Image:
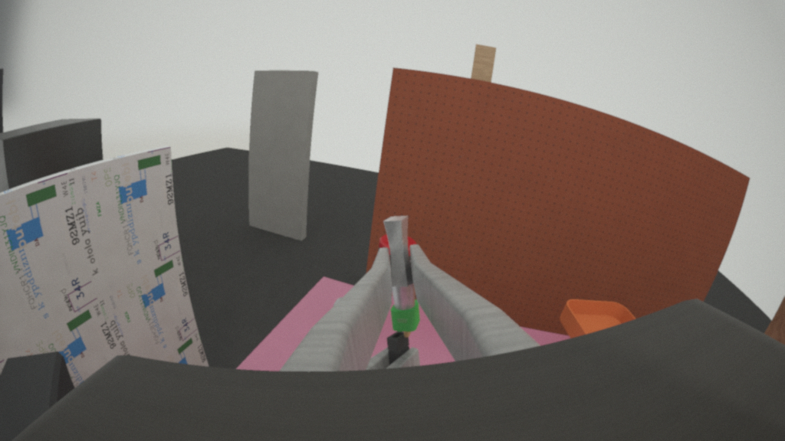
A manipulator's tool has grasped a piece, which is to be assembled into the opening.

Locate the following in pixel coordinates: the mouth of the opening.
[397, 335]
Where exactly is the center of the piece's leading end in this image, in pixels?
[407, 334]
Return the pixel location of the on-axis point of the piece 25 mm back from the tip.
[402, 285]
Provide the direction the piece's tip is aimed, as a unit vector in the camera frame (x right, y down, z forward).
[0.10, 0.98, 0.16]
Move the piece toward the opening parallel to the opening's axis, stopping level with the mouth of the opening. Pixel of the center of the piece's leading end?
[407, 335]
